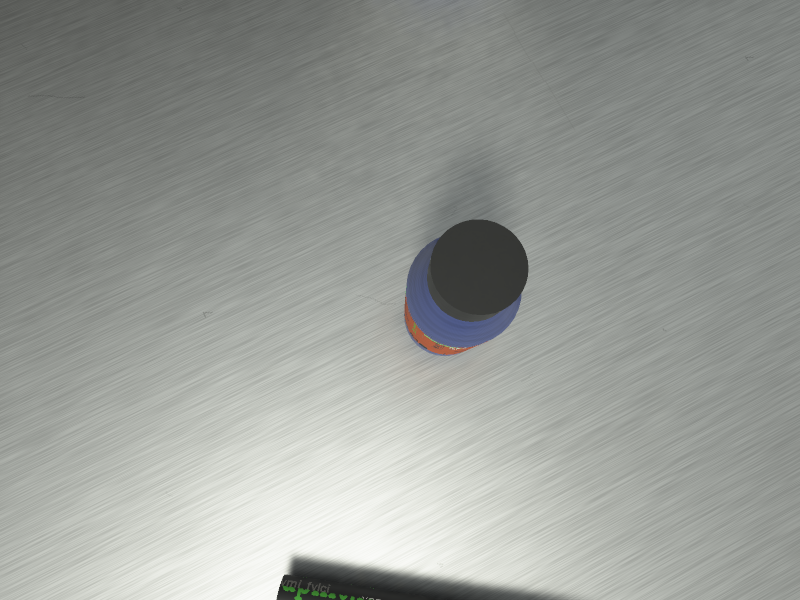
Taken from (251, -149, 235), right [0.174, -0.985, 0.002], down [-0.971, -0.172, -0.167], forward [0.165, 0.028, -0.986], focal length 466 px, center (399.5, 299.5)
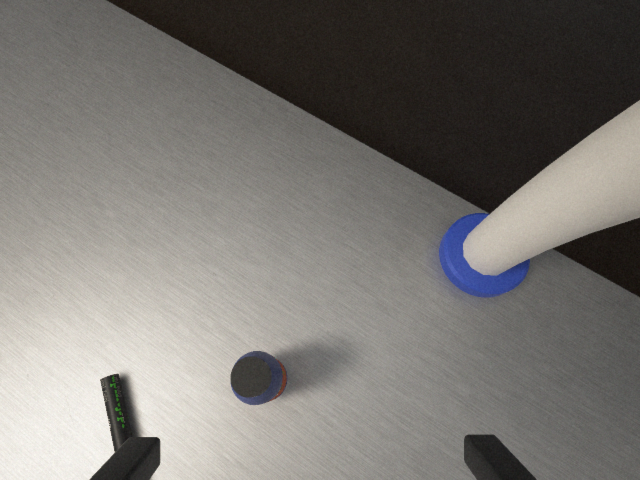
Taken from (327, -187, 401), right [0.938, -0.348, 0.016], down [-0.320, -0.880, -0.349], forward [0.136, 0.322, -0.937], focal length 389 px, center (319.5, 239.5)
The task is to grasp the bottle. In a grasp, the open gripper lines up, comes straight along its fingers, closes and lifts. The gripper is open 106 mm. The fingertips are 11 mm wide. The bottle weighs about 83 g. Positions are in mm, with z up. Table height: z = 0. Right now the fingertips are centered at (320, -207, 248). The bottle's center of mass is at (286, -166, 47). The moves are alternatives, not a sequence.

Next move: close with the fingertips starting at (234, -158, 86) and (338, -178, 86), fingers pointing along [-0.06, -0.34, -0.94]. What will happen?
It's held firmly, and lifts cleanly.

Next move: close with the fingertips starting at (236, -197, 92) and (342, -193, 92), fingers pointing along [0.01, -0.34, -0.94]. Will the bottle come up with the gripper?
No.

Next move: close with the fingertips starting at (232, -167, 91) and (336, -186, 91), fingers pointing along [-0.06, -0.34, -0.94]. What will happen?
It's held firmly, and lifts cleanly.

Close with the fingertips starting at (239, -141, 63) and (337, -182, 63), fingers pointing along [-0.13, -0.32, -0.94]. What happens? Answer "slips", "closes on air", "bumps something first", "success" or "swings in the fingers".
success

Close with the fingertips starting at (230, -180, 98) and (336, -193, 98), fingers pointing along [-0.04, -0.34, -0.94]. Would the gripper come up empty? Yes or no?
Yes

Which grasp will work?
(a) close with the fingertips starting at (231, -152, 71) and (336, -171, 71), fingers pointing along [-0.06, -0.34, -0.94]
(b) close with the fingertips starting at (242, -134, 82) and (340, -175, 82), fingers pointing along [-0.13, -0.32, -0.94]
(a)

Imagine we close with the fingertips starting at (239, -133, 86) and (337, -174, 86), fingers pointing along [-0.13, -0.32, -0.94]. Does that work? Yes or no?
No

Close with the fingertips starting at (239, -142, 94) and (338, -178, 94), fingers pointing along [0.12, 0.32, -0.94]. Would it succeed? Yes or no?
Yes

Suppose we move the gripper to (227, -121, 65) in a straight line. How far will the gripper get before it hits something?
About 172 mm
